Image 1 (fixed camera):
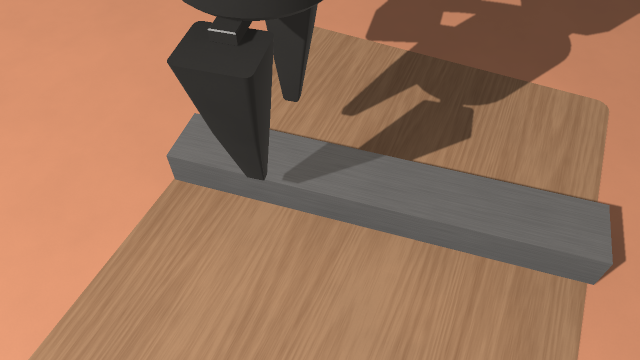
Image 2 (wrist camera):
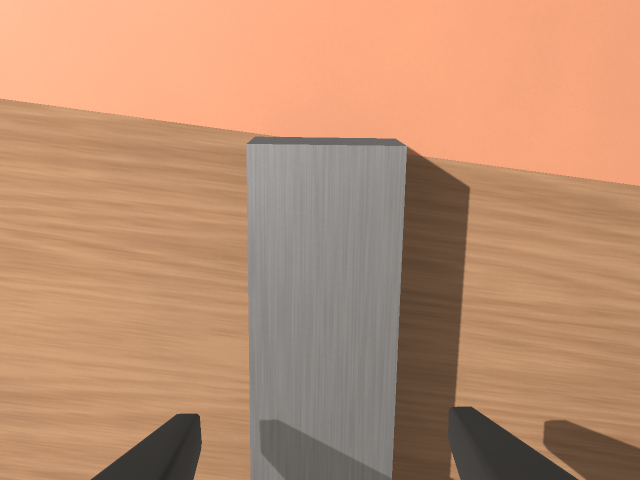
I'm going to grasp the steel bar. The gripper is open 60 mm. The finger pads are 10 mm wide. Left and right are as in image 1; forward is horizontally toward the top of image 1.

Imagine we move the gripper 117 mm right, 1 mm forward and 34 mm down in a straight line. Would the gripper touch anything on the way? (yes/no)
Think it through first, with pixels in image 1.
Path of the gripper's tip: (275, 134) to (462, 169)
Height above the table: 42 mm to 8 mm
After 67 mm, a finger hits the steel bar at (365, 191).
Answer: yes
